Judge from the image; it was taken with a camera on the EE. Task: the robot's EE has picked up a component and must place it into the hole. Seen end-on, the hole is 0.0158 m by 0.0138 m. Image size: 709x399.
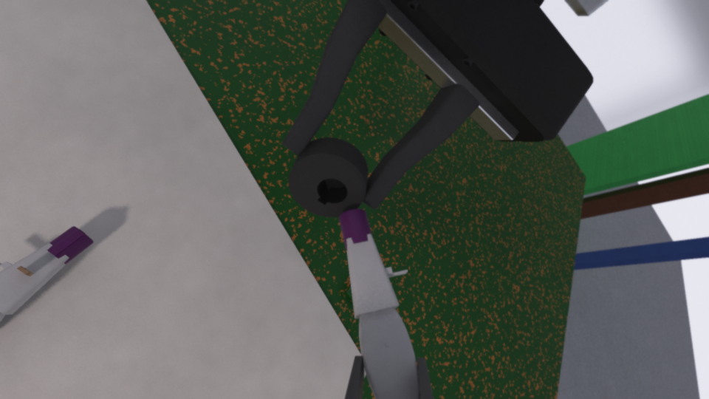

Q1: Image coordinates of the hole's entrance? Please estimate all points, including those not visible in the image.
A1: (332, 191)
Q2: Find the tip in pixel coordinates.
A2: (352, 214)
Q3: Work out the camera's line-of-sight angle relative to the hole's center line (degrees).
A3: 38
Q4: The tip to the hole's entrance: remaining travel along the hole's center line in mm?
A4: 4 mm
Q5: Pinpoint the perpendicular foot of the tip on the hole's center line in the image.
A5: (330, 196)
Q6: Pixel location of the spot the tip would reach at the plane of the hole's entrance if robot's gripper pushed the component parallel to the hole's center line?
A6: (353, 209)
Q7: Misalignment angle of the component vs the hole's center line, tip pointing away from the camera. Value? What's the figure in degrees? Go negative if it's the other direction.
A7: -24
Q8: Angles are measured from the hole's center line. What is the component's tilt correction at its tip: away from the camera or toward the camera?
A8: The tip needs 24° away from the camera.
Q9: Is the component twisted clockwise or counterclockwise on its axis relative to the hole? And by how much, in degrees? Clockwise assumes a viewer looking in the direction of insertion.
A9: 38 deg counterclockwise
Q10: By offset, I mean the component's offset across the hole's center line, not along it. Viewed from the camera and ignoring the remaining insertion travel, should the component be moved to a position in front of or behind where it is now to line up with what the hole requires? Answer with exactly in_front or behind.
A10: in_front
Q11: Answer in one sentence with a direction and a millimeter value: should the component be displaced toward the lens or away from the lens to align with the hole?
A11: It should be displaced 8 mm toward the lens.
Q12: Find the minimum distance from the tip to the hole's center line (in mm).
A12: 14
